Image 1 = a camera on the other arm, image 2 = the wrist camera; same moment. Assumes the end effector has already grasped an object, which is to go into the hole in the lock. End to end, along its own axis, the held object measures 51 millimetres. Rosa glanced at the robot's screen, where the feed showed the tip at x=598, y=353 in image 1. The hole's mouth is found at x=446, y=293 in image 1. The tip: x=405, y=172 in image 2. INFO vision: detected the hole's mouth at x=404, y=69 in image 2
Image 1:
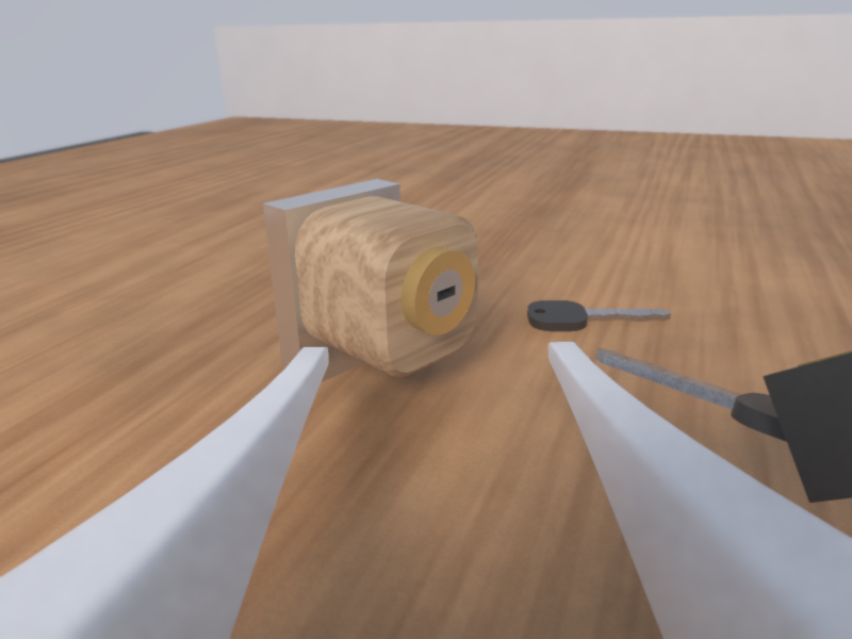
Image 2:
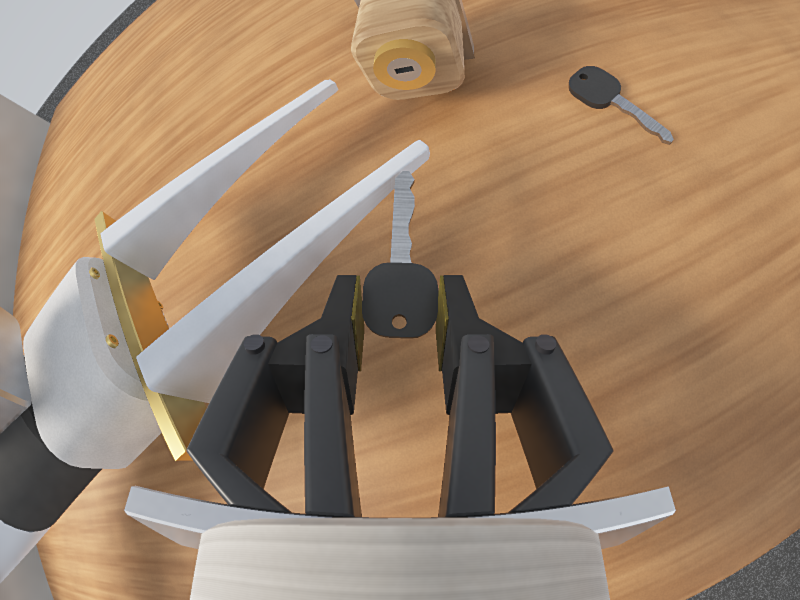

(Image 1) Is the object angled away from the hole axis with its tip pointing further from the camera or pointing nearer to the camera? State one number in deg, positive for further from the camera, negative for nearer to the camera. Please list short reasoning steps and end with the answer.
Tip at x=598, y=353
30 mm back along its center line: x=740, y=402
If it were straight, that would be at x=740, y=403
The difference has a component of 0.4 px further from the camera
At about 1.5 px/mm, that's 0.4 / 1.5 = 0.3 mm
Its back end leans asin(0.3 / 30) = 1° that way, so its tip points nearer to the camera
So: -1
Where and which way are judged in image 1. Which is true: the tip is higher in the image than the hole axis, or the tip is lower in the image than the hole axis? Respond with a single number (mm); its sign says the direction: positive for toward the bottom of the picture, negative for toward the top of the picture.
1.4
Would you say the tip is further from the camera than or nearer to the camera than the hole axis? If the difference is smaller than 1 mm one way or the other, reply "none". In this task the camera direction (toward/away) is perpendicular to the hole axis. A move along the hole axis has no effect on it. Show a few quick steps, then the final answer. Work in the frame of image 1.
Image 1: tip at x=598, y=353, hole at x=446, y=293
Image 2: tip at x=405, y=172, hole at x=404, y=69
Let g be the gap along the axis, d the offset away from image 1's camera, and s the offset downward in image 1
s ≈ 1.4 mm
In image 1 it looks 35.4 mm out along the axis: 0.77 g + 0.64 d = 35.4
In image 2 it looks 2.7 mm across the axis (right is positive): 0.99 d - 0.15 s = 2.7
Solving: g = 43.5 mm, d = 2.9 mm
So: Further
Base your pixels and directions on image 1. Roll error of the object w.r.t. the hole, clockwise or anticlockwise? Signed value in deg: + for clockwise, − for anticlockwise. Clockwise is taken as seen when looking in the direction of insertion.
18
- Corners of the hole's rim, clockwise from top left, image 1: x=436, y=292, x=455, y=284, x=455, y=294, x=436, y=302
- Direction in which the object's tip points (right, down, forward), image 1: [-0.71, -0.27, 0.64]
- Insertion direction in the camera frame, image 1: [-0.71, -0.28, 0.65]
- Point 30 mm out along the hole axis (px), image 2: x=399, y=133
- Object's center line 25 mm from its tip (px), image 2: x=402, y=248
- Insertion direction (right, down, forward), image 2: [0.05, -0.98, 0.21]
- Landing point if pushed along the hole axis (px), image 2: x=411, y=73
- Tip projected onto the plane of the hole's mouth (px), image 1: x=451, y=301
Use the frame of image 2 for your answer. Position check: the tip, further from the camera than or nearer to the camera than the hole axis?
Further
